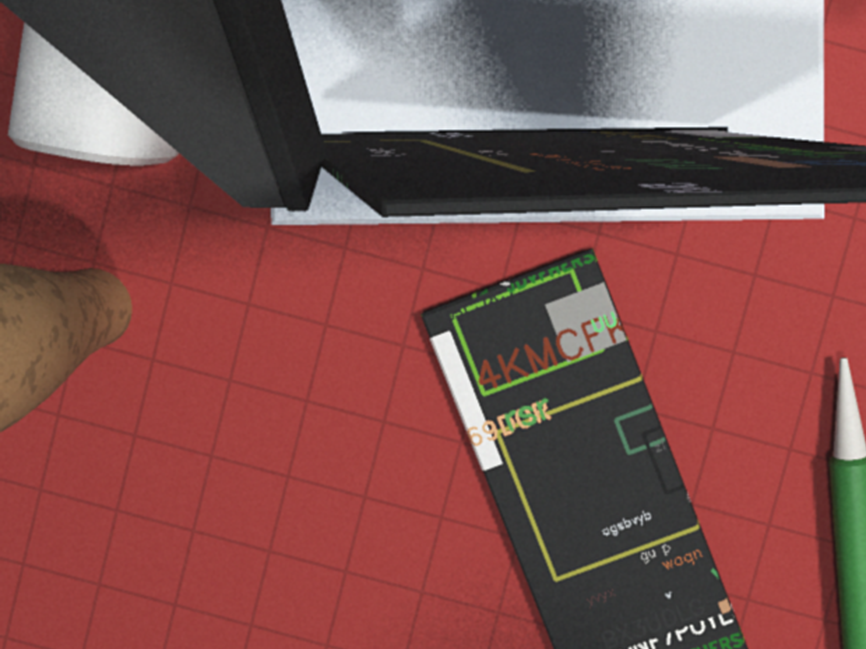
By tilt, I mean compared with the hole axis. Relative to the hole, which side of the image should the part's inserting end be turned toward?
Right
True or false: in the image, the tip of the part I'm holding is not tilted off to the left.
False
